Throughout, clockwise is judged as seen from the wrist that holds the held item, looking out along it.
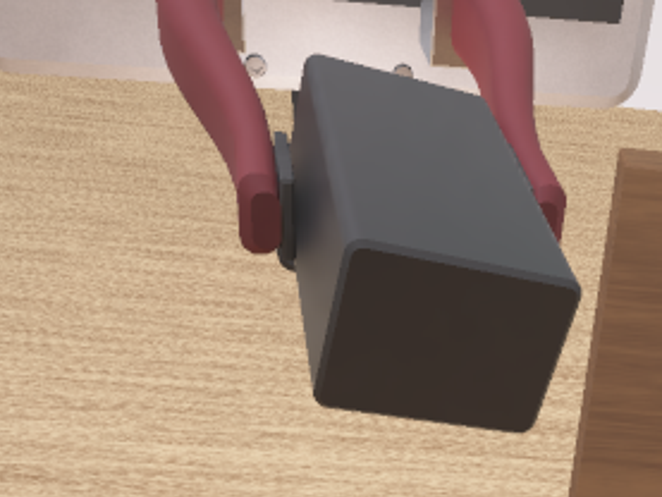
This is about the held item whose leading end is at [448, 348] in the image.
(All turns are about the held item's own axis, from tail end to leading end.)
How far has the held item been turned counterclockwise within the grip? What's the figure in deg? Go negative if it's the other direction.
11
